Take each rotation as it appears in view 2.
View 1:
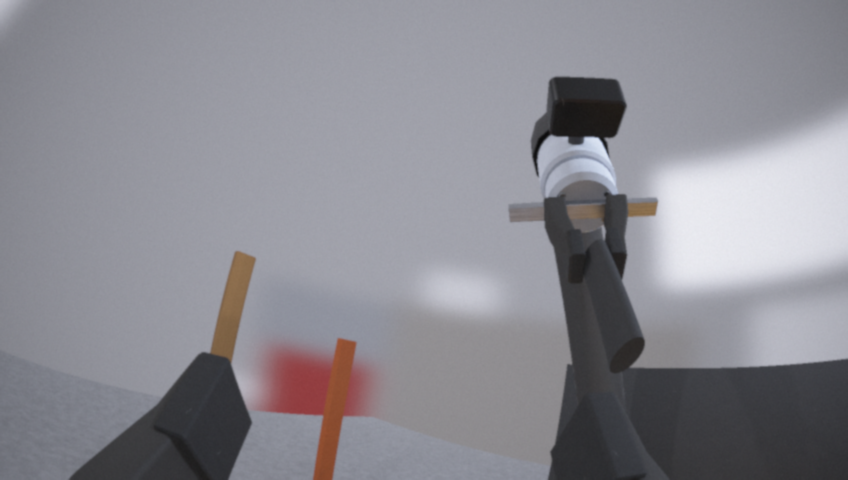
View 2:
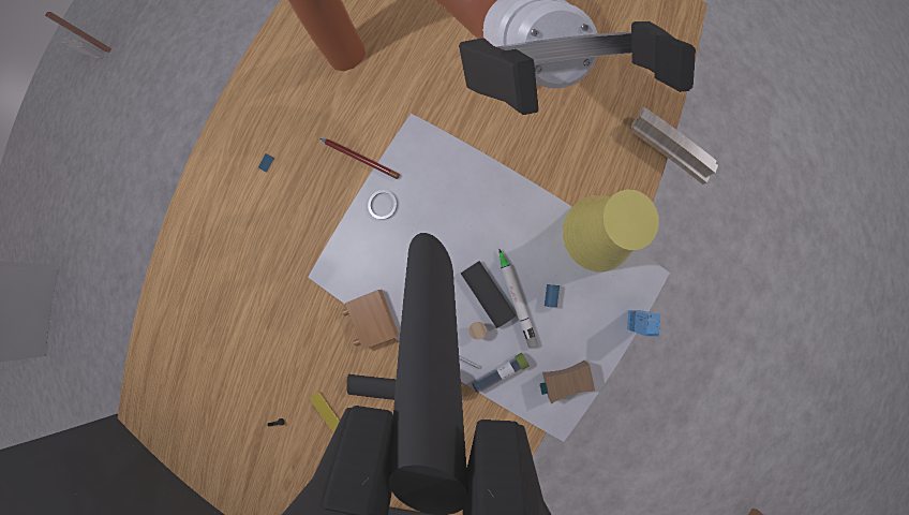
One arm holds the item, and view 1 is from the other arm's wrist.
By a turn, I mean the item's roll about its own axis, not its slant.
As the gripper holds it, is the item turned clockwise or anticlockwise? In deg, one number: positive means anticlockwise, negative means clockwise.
17
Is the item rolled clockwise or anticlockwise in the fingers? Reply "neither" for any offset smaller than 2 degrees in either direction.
Anticlockwise
